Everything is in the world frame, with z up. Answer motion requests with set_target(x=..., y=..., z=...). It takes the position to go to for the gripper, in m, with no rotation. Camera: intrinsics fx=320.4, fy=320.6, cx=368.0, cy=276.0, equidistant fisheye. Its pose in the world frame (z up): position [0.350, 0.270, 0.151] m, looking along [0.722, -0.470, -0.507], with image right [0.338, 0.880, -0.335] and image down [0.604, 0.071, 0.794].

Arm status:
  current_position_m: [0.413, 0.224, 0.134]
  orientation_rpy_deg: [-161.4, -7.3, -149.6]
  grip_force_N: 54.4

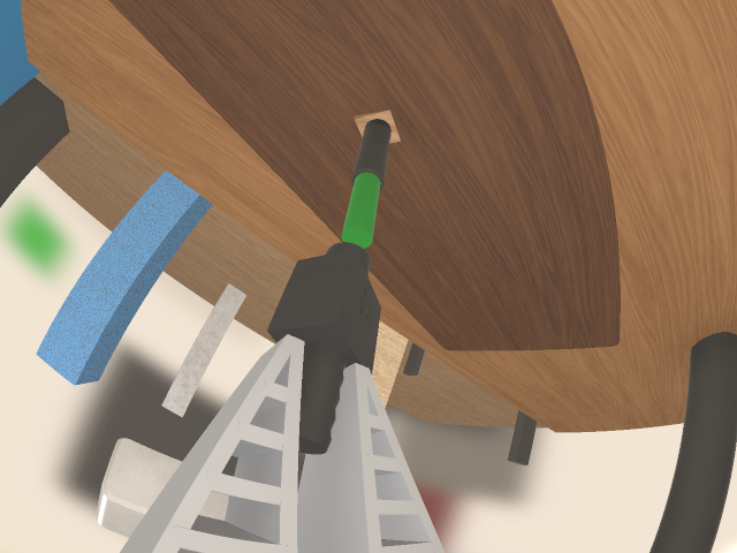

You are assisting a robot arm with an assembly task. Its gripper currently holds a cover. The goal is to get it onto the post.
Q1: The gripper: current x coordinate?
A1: 0.413
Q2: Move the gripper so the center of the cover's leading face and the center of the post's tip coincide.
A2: set_target(x=0.414, y=0.223, z=0.124)
